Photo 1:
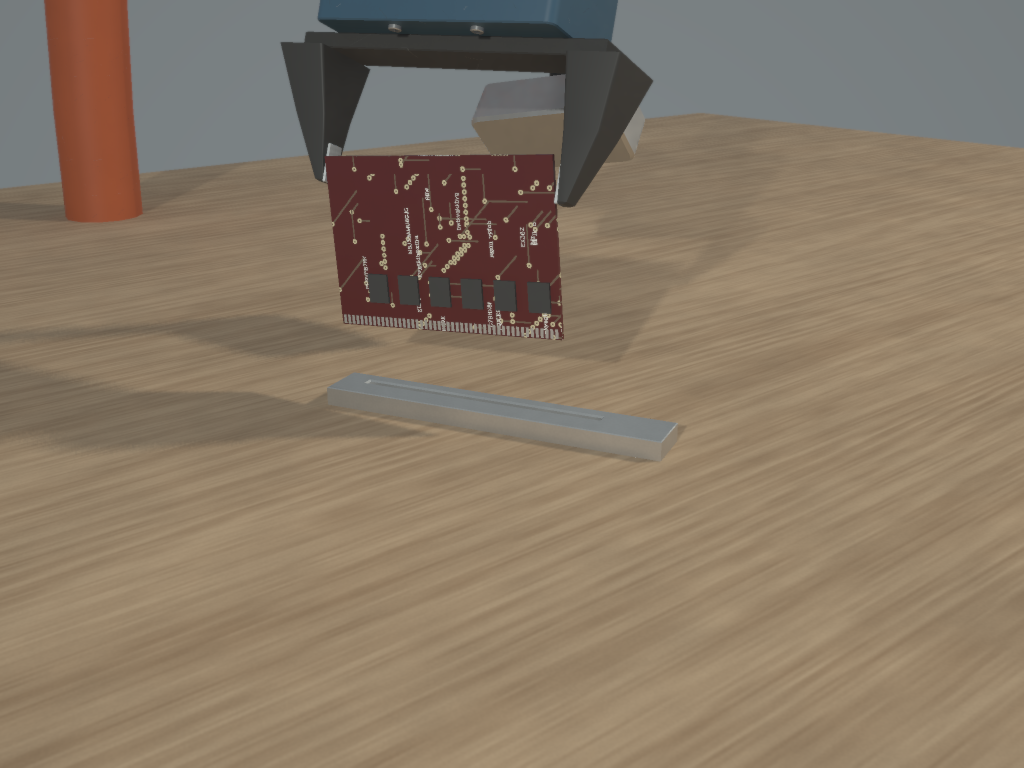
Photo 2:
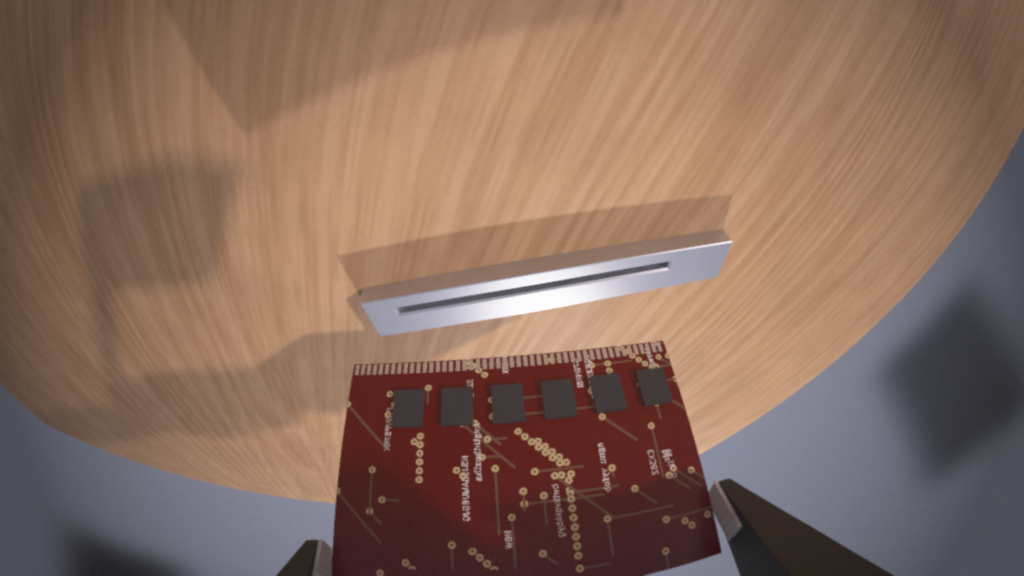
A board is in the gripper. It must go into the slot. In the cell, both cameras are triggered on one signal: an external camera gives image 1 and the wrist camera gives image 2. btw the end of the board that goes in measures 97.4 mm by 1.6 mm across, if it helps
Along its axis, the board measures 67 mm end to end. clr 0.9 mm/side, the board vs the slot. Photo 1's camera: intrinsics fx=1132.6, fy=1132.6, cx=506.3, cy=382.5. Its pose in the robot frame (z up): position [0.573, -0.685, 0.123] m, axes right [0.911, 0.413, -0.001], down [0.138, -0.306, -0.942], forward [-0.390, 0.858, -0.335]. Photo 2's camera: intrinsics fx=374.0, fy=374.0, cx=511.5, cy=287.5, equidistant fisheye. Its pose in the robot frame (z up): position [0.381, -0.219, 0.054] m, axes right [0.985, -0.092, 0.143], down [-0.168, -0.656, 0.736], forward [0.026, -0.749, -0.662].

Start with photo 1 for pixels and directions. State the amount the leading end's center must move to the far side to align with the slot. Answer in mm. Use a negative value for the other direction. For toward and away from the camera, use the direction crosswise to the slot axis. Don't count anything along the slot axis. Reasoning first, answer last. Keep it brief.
Photo 1: leading end at (448,331), slot at (479,398)
Photo 2: leading end at (509,357), slot at (537,288)
Let g be the gap along the axis, d the offset away from photo 1's camera, and s the offset to the right in photo 1
s ≈ -11.7 mm
In photo 1 it looks 26.1 mm out along the axis: 0.94 g + 0.35 d = 26.1
In photo 2 it looks 17.8 mm out along the axis: 0.76 g - 0.61 d - 0.22 s = 17.8
Solving: g = 25.3 mm, d = 6.6 mm
So: -6.6
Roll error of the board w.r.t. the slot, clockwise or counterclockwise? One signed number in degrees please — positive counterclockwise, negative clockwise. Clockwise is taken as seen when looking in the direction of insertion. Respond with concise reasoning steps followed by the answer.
Across its leading end, its midline runs from (349,323) to (556,339)
Matched to the slot, that would run from (345,325) to (559,337)
So it's rolled about 3° clockwise
So: -3
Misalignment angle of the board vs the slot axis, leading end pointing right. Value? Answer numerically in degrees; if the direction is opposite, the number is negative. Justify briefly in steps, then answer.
Leading end at (448,331)
50 mm back along its center line: (437,201)
If it were straight, that would be at (445,201)
The difference has a component of 8.6 px left
At about 2.71 px/mm, that's 8.6 / 2.71 = 3.2 mm
Its rear end leans asin(3.2 / 50) = 4° that way, so its leading end points right
So: 4
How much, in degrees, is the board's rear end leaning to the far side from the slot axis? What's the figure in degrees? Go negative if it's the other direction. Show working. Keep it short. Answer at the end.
If it were straight, the board would be seen about 73° from end-on
It's seen about 75° from end-on
Its rear end leans 75 - 73 = 2° to the far side, so its leading end points to the near side
So: 2
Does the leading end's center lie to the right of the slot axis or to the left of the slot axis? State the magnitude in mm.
11.7 mm left
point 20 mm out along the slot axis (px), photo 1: (479,349)
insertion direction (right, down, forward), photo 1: [0.00, 0.94, 0.34]
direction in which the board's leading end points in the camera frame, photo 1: [0.07, 0.95, 0.30]
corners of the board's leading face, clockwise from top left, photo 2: (361,363), (655,340), (654,343), (363,366)
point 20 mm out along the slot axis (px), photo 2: (549,335)
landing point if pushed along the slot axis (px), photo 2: (498,293)
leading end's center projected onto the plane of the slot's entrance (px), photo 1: (449,393)
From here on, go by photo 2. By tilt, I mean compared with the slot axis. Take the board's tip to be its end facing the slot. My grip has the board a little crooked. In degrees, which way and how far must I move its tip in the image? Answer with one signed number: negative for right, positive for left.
4°
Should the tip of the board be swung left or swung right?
It should be swung left.
